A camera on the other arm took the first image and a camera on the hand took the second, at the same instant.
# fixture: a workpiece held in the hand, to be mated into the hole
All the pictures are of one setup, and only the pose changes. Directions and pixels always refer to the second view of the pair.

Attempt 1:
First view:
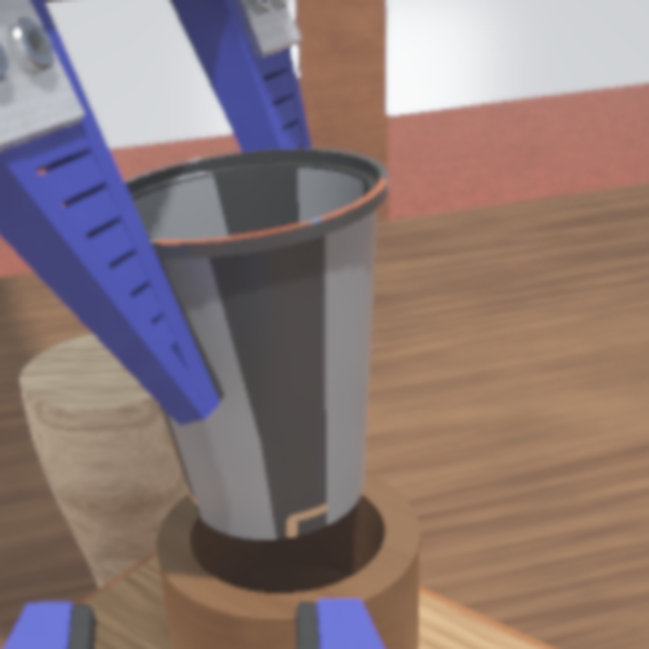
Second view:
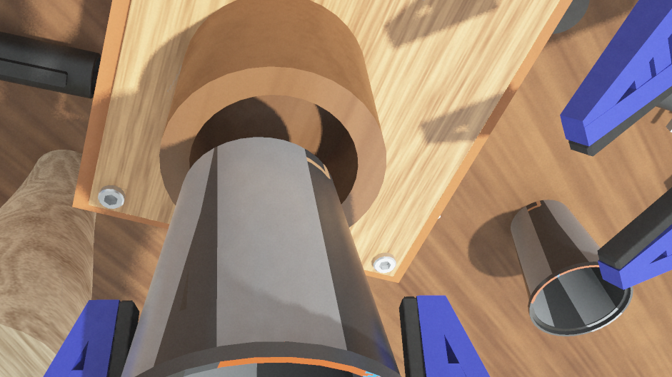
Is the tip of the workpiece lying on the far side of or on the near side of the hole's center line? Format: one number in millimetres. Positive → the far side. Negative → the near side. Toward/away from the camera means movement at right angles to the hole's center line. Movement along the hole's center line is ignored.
2.5
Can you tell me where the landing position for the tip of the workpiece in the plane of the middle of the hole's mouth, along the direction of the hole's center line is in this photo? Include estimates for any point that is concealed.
(259, 178)
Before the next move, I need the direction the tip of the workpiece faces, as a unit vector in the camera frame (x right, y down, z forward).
[-0.09, -0.62, 0.78]

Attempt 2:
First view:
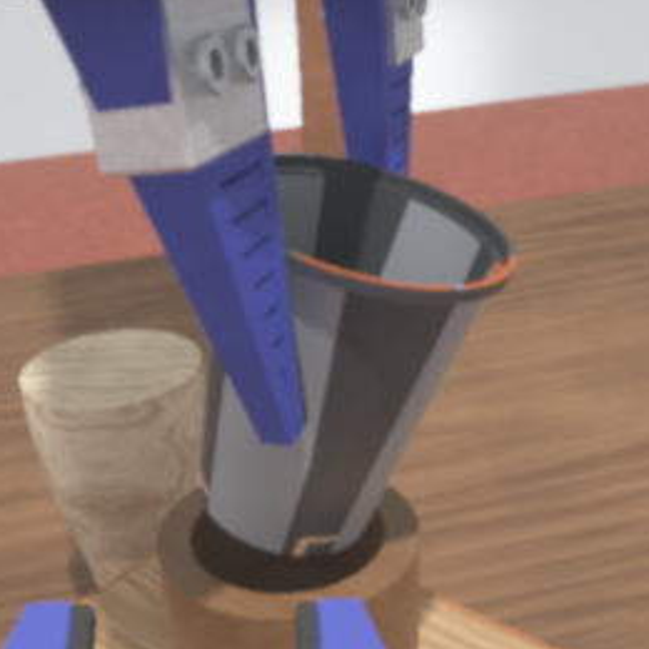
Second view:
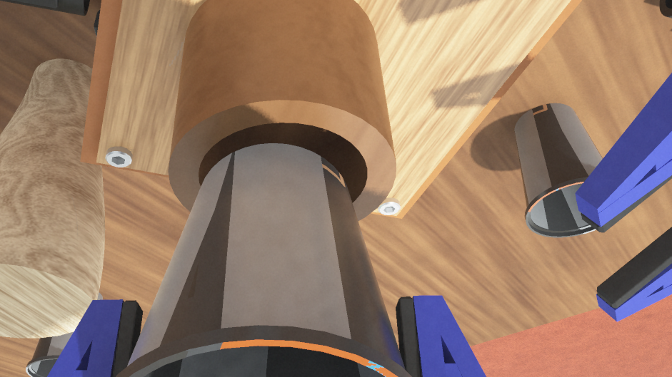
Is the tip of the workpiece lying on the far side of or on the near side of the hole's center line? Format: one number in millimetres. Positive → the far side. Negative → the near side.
1.0
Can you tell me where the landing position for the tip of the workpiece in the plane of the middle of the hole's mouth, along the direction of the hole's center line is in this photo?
(274, 182)
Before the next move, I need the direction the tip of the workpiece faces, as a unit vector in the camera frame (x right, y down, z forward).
[-0.04, -0.57, 0.82]

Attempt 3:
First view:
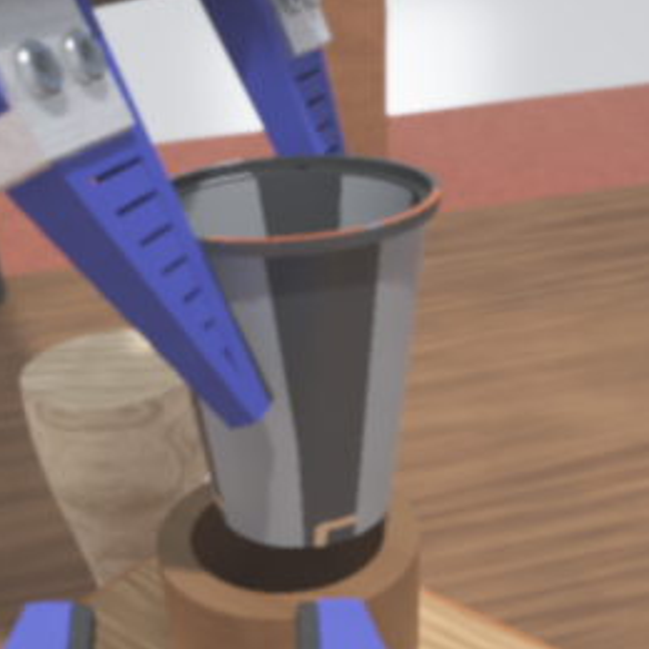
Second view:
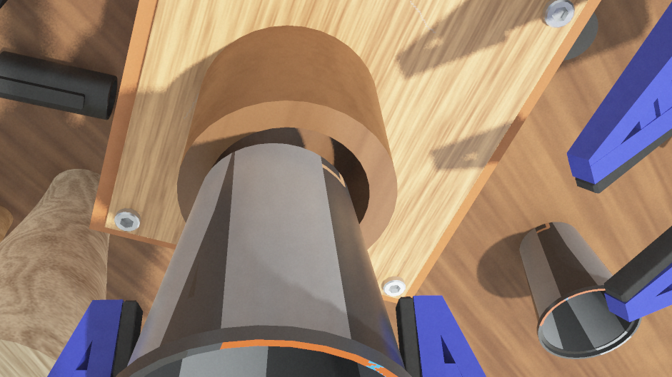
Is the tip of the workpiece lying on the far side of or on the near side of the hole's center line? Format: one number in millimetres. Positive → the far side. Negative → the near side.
-2.2
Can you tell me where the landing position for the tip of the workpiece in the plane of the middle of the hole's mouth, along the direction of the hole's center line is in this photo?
(275, 188)
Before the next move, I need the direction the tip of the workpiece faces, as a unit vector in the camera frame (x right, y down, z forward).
[-0.04, -0.57, 0.82]

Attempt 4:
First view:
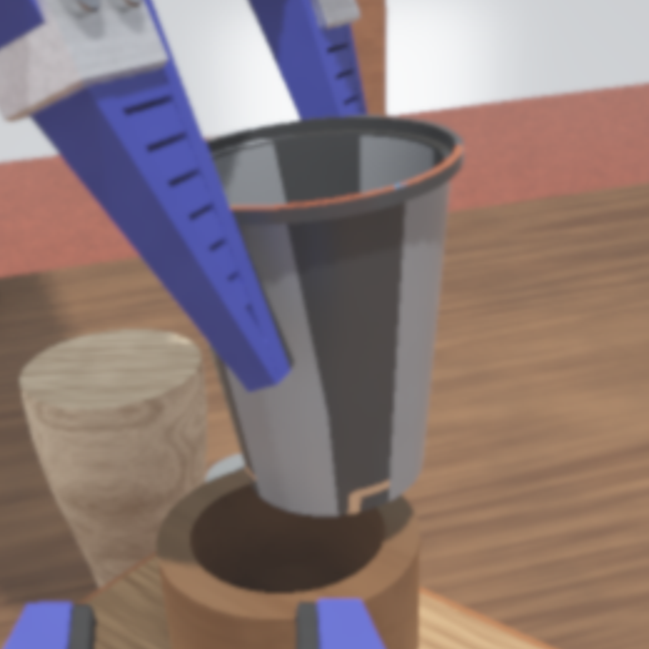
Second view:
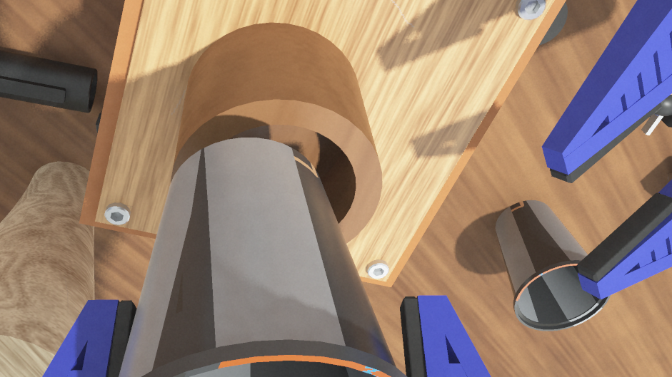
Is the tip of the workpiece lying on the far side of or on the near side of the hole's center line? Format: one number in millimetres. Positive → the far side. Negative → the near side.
-6.6
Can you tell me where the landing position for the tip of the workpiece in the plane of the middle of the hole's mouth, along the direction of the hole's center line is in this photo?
(247, 165)
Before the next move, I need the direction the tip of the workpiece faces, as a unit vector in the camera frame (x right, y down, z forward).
[-0.14, -0.62, 0.77]
